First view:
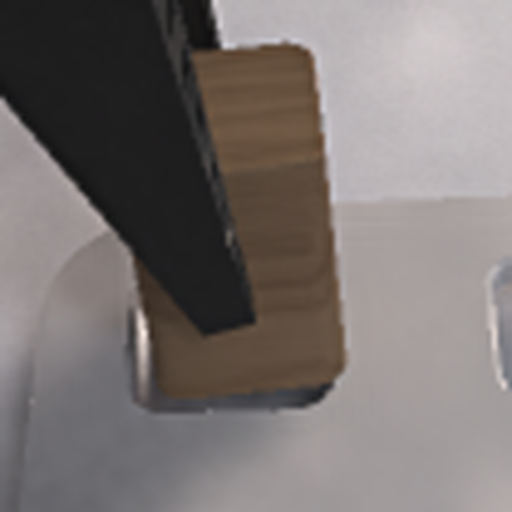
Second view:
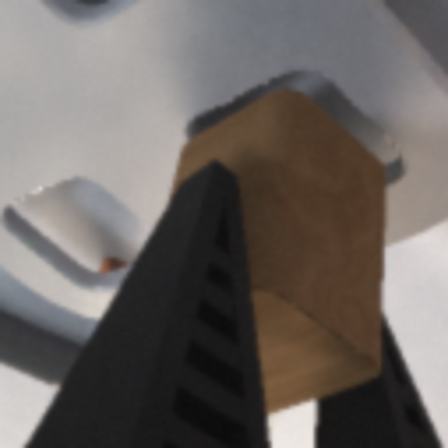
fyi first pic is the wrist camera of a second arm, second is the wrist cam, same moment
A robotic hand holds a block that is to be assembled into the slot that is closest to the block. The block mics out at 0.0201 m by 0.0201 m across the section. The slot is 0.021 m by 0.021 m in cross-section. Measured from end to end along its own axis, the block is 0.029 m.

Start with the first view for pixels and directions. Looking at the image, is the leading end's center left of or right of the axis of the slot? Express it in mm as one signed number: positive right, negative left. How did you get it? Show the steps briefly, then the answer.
Leading end at (248, 328), slot at (230, 336)
Gap along the axis ≈ 0.8 mm
Pushed straight in, it lands at (249, 333)
Its miss has a component of 19.2 px right
Scale that way ≈ 9.3 px/mm
Offset = 19.2 / 9.3 = 2.1 mm
Final answer: 2.1

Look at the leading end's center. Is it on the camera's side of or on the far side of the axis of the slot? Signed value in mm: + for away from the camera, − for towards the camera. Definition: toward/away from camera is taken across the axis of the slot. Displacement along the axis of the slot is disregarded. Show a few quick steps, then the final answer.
The first view: leading end at (248, 328), slot at (230, 336)
The second view: leading end at (283, 163), slot at (295, 151)
Let g be the gap along the axis, d the offset away from the first view's camera, and s the offset to the right in the first view
s ≈ 2.1 mm
In the first view it looks 0.7 mm out along the axis: 0.72 g + 0.7 d = 0.7
In the second view it looks -1.2 mm across the axis (right is positive): 0.76 d - 0.65 s = -1.2
Solving: g = 0.8 mm, d = 0.2 mm
Final answer: 0.2
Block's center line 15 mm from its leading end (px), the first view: (233, 221)
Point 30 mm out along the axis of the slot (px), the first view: (210, 114)
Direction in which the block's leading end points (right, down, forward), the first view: [0.09, 0.70, 0.71]
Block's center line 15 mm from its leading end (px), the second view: (270, 256)
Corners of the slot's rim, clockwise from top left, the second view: (178, 128), (310, 64), (414, 171), (283, 224)
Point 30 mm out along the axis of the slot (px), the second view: (254, 355)
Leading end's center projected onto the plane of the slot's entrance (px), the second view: (284, 158)
